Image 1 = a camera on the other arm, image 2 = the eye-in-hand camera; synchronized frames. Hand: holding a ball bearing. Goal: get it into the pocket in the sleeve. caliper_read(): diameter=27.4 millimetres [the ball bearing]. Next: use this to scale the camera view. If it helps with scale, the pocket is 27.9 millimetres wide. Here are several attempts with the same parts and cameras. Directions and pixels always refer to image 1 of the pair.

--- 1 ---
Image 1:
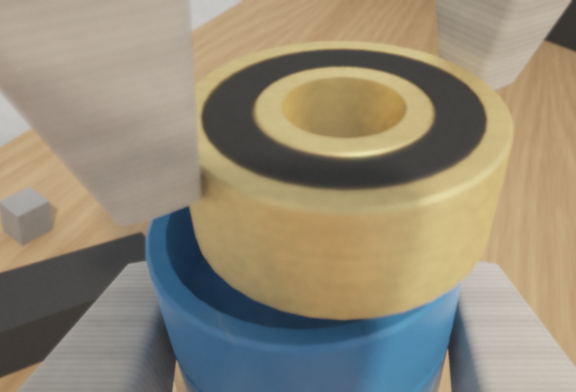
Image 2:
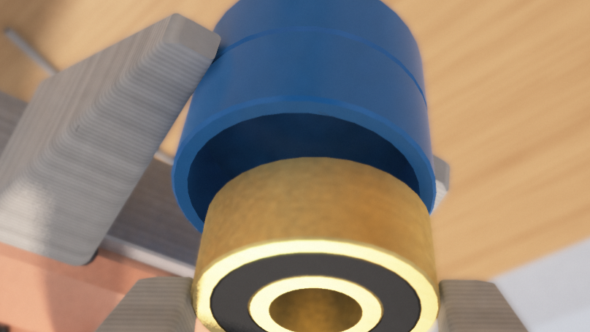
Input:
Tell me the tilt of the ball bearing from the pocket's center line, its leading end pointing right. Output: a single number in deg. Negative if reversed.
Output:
-1

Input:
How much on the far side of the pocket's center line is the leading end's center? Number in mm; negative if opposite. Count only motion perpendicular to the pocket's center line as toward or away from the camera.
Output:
-1.7

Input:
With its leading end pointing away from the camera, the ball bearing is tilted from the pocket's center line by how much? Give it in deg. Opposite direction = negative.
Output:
0
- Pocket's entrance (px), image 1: [308, 216]

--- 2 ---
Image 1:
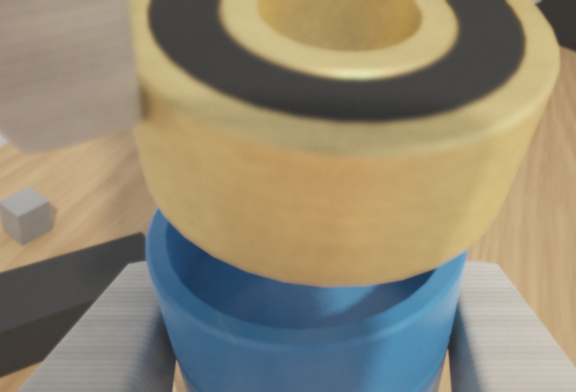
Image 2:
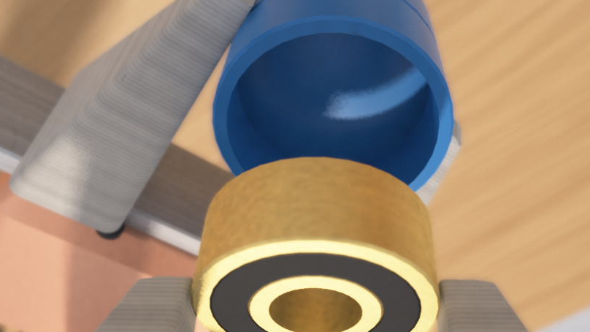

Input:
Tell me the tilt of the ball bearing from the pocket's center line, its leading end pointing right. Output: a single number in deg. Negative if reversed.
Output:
-4

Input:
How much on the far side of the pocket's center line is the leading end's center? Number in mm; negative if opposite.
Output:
-6.1

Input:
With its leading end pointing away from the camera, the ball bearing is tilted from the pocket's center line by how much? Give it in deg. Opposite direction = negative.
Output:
7
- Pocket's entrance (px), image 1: [308, 216]
